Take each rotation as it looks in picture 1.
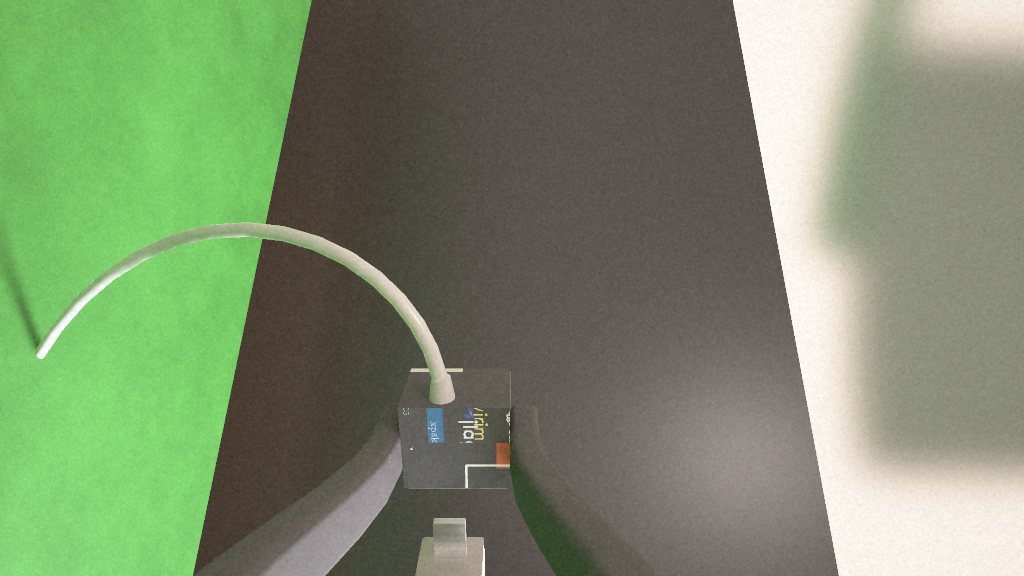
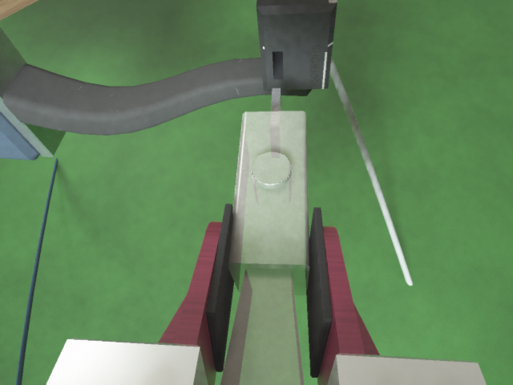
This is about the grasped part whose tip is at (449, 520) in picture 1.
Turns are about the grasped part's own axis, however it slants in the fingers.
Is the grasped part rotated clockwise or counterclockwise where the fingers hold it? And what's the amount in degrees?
clockwise, 4°

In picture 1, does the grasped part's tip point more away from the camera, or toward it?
toward

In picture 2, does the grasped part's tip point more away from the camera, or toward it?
away
